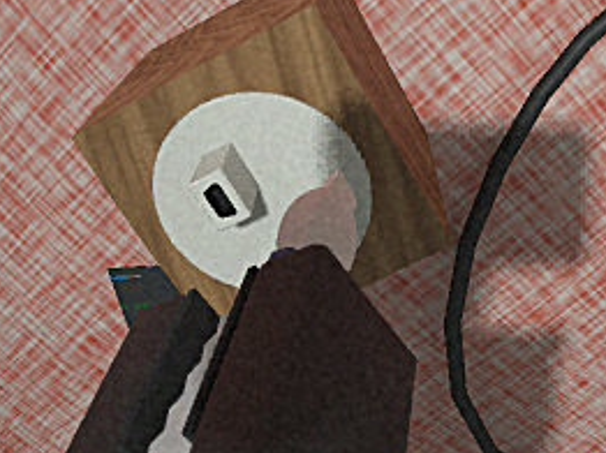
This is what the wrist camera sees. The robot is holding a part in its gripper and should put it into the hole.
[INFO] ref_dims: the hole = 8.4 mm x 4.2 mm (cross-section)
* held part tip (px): (341, 188)
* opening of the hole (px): (219, 201)
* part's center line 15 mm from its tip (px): (322, 231)
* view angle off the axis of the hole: 29 degrees
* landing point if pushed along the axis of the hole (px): (343, 141)
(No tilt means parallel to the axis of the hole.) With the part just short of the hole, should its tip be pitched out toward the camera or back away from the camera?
Back away from the camera
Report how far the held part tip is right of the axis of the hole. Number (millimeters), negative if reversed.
23.5
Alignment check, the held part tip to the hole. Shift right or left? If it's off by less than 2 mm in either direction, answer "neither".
left
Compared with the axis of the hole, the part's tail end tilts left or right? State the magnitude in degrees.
left, 11 degrees
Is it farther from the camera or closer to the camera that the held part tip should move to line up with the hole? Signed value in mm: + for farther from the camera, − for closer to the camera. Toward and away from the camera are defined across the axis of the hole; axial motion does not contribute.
20.9
